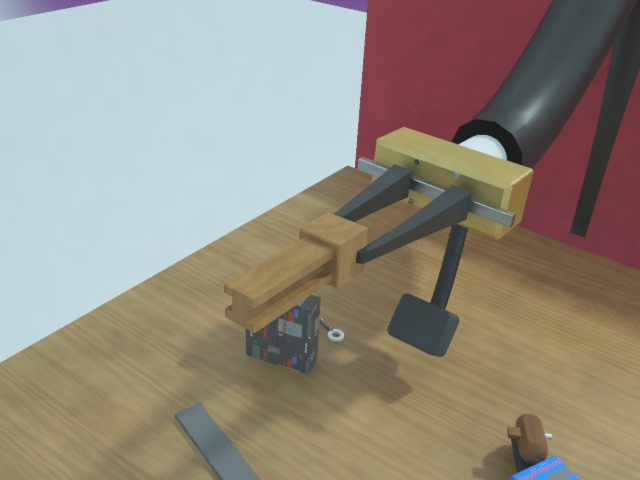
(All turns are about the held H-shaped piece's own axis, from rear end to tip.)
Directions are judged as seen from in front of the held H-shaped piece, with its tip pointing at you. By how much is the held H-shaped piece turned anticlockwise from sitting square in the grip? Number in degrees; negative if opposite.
+2
